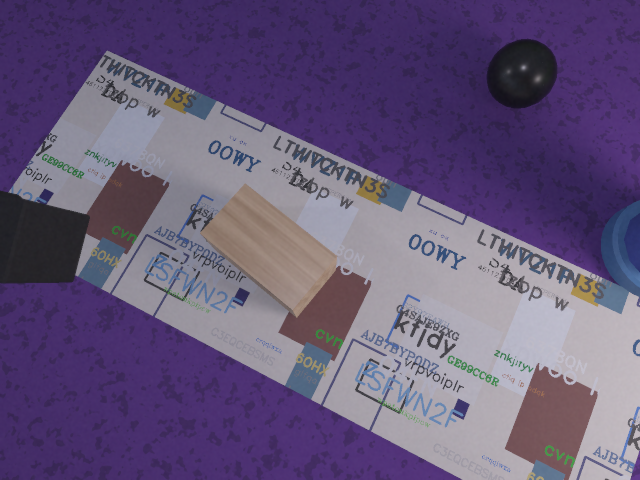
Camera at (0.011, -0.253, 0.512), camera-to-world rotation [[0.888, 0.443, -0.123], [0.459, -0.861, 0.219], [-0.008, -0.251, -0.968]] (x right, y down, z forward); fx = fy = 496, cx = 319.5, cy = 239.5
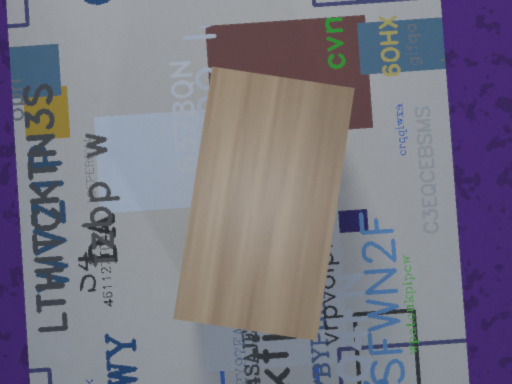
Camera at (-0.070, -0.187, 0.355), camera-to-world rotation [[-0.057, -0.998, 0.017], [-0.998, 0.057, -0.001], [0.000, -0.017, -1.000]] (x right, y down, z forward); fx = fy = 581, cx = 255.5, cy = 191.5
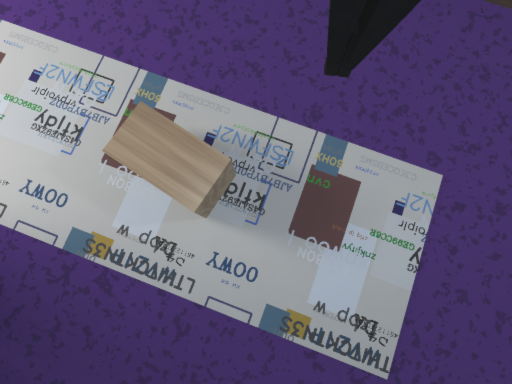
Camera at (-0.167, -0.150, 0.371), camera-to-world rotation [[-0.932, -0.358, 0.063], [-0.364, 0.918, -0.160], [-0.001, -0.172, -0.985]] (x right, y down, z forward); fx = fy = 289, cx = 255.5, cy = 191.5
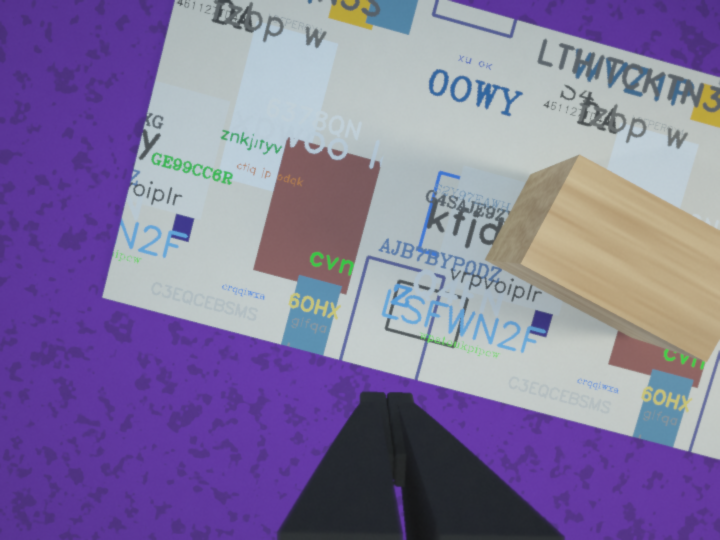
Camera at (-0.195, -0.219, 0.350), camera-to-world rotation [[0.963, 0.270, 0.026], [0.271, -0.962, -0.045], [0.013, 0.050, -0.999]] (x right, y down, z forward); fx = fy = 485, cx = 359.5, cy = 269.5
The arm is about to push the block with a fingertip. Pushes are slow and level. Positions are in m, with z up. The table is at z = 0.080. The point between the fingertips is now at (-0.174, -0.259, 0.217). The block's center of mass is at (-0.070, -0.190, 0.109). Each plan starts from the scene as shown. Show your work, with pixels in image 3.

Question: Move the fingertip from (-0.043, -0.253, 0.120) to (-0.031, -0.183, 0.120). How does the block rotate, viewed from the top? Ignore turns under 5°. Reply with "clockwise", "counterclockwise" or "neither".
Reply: Center of mass: (175, 164)
Path: (173, 90) to (130, 152)
Looking along the push, its line passes 0.038 m right of the center of mass.
Pushing on the right turns it counterclockwise.
Answer: counterclockwise

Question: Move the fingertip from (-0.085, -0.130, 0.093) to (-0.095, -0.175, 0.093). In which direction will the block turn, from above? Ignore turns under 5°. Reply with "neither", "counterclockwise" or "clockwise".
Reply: Center of mass: (175, 164)
Path: (169, 231) to (197, 191)
Looking along the push, its line passes 0.027 m right of the center of mass.
Pushing on the right turns it counterclockwise.
Answer: counterclockwise

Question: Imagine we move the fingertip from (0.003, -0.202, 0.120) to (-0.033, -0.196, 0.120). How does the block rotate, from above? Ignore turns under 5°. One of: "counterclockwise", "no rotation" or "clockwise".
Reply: Center of mass: (175, 164)
Path: (105, 121) to (137, 140)
Looking along the push, its line passes 0.001 m right of the center of mass.
That leaves almost no lever to turn it.
Answer: no rotation

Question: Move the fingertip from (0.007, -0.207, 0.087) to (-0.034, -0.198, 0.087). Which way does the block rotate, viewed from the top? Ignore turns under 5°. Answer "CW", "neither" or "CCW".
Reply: Center of mass: (175, 164)
Path: (120, 129) to (152, 150)
The line of the push goes through the center of mass.
That leaves almost no lever to turn it.
Answer: neither
